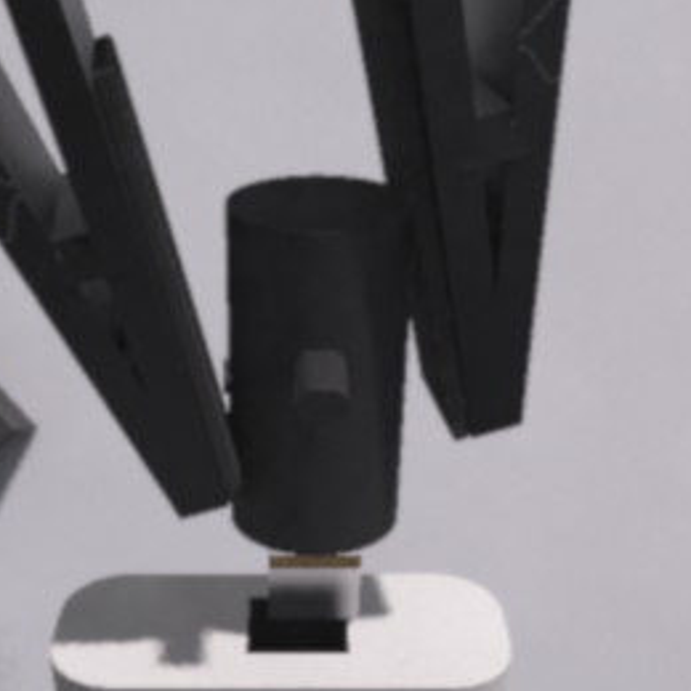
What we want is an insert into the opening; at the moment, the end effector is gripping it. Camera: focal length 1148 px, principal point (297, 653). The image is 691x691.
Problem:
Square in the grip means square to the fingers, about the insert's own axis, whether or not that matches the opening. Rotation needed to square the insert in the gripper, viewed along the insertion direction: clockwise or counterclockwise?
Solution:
Counterclockwise
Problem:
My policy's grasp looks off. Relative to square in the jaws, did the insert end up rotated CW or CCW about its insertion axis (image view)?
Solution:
CW
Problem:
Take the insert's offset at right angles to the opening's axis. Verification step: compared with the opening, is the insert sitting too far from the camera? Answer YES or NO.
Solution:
YES
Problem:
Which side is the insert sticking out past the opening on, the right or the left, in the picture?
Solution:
right
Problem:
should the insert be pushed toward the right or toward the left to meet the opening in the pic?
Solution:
toward the left
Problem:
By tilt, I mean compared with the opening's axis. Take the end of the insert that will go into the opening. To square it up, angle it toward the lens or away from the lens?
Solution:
Toward the lens
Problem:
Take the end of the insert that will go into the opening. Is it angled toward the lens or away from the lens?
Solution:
Away from the lens
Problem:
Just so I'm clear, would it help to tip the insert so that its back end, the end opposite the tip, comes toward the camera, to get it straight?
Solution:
No
